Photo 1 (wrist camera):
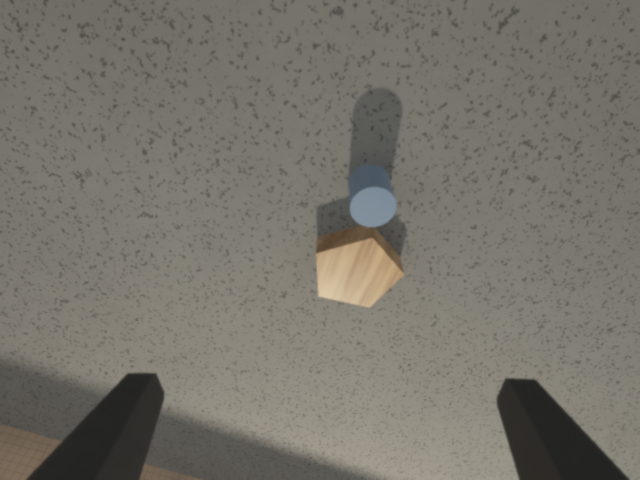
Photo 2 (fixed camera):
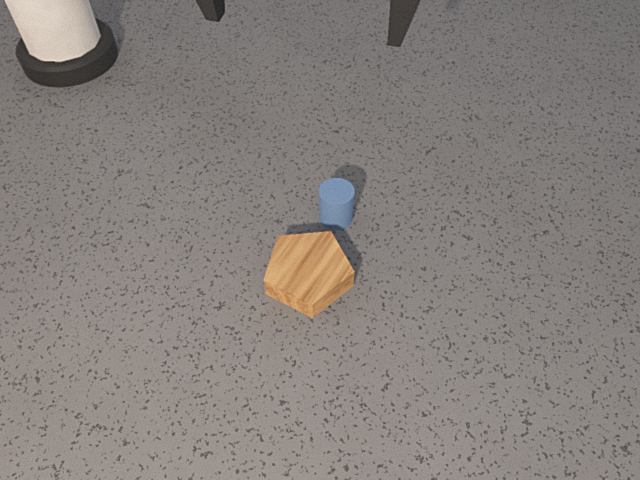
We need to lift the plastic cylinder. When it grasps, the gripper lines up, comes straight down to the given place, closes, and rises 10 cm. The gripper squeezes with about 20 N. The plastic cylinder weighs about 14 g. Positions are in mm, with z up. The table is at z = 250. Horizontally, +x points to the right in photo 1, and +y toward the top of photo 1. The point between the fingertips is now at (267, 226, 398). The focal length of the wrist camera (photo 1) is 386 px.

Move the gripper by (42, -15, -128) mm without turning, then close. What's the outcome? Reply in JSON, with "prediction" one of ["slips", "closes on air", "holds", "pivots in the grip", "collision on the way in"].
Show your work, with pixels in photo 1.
Open fingertips: (317, 206) and (488, 206)
Their height above the table: 21 mm
Way in: clear.
The fingers overlap it by 8 mm from their tips.
Width at the pads: 25 mm
Once gripped, the pads press on it head-on.
Weight: about 14 g
Center of mass: (370, 195), 4 mm horizontally from the middle of where it's gripped
The pads can hold that.
Answer: {"prediction": "holds"}

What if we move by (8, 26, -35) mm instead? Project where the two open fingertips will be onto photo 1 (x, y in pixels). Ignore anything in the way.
(203, 241) and (508, 243)

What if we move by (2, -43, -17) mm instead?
(207, 409) and (459, 413)

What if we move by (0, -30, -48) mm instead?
(216, 327) and (442, 329)

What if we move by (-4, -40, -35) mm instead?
(202, 365) and (434, 369)

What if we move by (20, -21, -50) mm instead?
(261, 309) and (493, 312)

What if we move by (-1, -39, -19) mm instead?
(200, 399) and (453, 403)
